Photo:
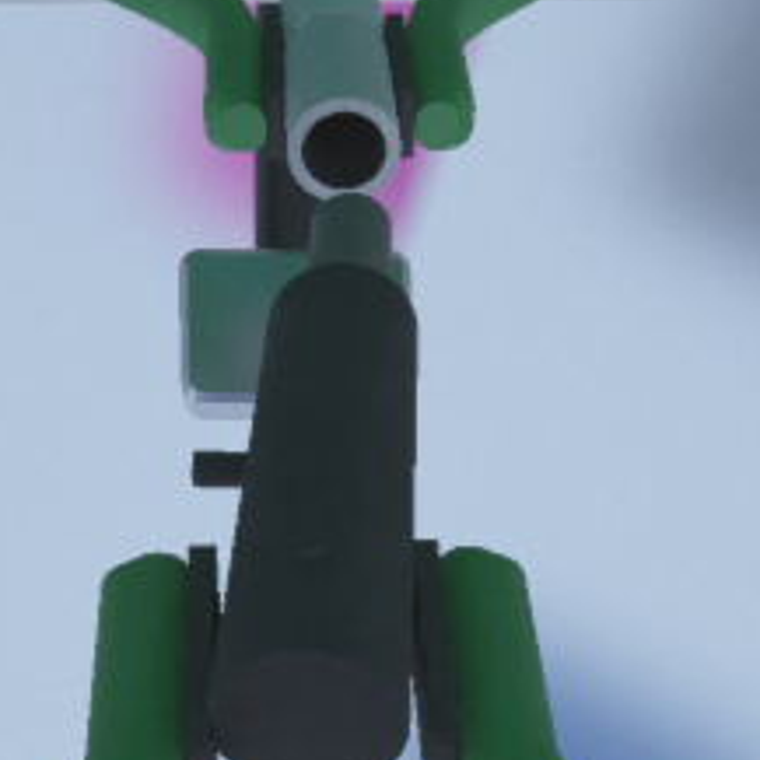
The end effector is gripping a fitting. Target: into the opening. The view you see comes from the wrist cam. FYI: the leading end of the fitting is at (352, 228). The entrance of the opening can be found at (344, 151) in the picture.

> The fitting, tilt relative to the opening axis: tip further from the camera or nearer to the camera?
Further
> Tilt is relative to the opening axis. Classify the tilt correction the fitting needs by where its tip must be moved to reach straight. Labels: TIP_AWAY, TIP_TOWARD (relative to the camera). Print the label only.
TIP_TOWARD
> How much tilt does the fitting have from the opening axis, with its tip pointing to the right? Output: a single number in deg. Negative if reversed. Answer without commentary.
5
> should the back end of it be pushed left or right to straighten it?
right
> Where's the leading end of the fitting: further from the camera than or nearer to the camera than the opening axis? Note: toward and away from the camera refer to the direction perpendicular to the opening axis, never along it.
Further
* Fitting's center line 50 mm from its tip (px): (319, 591)
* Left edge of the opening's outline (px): (301, 155)
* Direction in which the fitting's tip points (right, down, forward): [0.05, -0.67, 0.74]
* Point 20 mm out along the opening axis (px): (355, 266)
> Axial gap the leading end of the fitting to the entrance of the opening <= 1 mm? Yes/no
No
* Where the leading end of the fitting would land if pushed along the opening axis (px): (346, 171)
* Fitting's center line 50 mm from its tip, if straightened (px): (389, 615)
